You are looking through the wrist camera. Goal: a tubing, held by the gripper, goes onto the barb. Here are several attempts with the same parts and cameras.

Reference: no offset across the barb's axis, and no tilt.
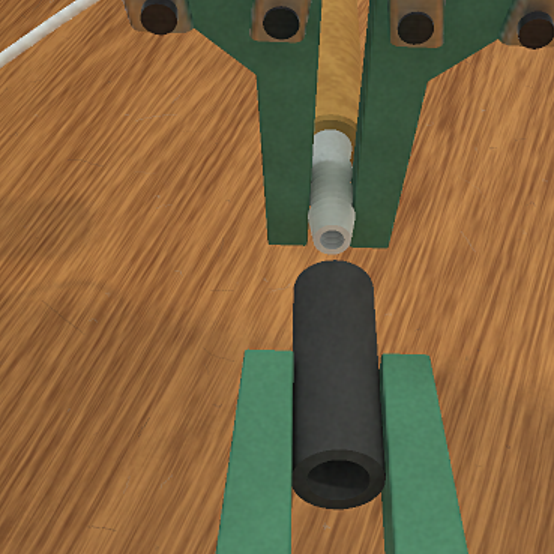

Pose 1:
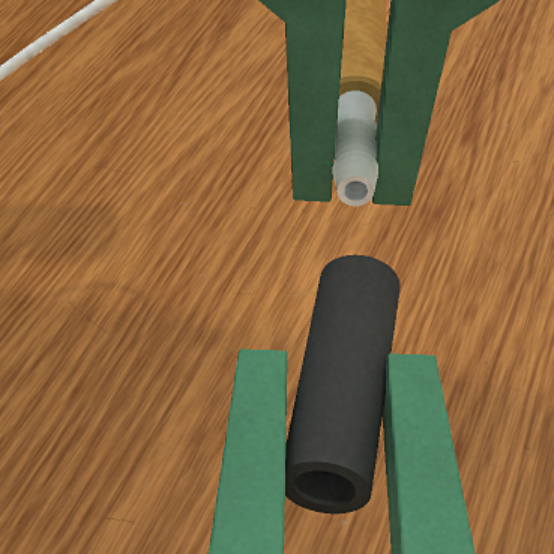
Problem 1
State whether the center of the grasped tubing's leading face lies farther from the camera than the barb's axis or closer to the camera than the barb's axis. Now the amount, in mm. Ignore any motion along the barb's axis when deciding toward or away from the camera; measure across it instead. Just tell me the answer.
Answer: Farther, 1.7 mm
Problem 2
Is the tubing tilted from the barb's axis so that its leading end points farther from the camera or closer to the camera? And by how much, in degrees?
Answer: Closer, 8°
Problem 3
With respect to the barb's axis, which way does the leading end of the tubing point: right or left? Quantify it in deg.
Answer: Right, 8°
